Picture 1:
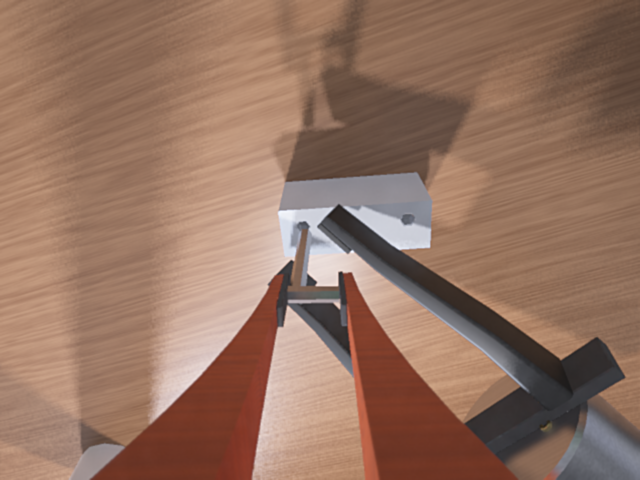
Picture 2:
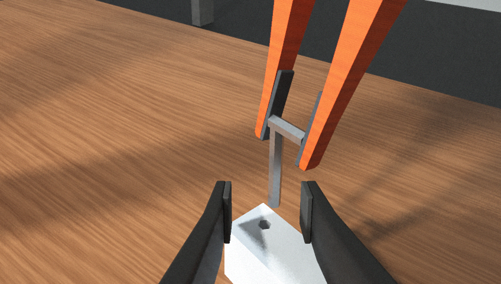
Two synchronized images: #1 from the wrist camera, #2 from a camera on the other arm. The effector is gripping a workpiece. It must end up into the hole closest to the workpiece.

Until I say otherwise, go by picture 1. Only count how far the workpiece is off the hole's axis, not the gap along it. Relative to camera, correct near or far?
Far
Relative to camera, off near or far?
Near
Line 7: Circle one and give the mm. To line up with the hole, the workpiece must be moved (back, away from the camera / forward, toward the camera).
Back, away from the camera, 3.2 mm
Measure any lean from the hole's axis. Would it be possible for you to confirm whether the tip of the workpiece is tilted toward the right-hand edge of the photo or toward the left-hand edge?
It is tilted toward the right-hand edge.
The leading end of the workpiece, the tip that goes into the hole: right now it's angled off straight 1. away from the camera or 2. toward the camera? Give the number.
2
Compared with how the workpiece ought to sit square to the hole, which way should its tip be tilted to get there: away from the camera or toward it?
Away from the camera
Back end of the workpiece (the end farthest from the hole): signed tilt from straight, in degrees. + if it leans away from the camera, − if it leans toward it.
2.0°
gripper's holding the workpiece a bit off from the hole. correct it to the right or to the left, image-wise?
to the left
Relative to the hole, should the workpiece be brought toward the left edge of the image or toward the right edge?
It should be brought toward the left edge.
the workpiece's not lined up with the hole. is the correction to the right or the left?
to the left
